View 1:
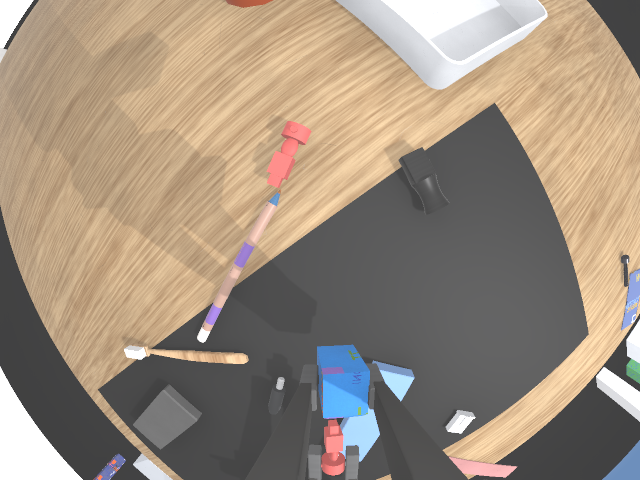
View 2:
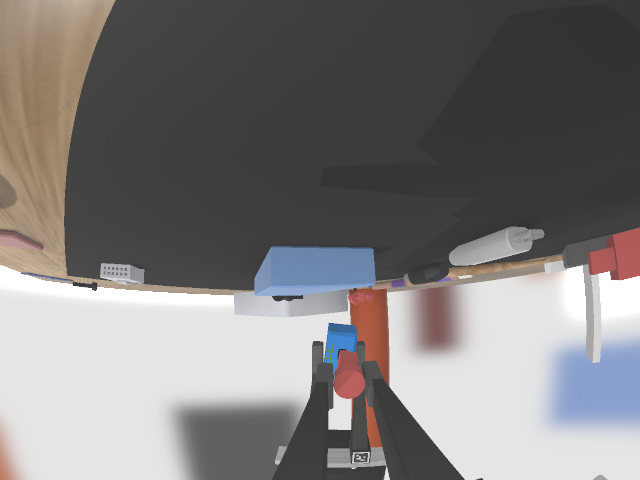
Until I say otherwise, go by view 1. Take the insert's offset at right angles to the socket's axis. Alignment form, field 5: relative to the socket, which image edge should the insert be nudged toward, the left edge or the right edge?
Right edge
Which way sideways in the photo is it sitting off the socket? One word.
left
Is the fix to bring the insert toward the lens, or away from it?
Toward the lens, 9 mm.
